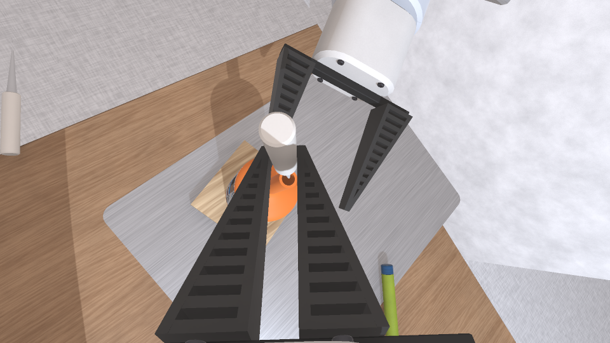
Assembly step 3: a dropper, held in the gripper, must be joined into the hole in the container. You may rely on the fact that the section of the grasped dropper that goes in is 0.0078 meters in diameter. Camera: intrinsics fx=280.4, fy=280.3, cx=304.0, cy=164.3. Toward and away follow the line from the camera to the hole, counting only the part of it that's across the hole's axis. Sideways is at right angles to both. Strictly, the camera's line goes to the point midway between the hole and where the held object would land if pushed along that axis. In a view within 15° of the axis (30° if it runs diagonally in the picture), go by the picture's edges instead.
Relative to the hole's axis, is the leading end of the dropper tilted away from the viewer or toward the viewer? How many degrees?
18° away
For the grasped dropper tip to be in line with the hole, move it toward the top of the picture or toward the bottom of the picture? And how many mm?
1 mm down
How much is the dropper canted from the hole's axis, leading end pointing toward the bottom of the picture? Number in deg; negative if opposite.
9
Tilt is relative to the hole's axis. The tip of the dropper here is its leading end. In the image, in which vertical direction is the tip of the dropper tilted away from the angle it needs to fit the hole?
Down
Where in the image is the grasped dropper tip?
[288, 177]
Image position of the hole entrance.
[288, 178]
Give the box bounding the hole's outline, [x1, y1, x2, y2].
[281, 172, 294, 185]
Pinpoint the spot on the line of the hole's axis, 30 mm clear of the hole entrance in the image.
[302, 172]
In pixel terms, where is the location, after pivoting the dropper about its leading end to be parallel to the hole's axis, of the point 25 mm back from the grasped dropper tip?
[300, 172]
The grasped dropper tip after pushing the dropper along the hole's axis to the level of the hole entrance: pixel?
[287, 178]
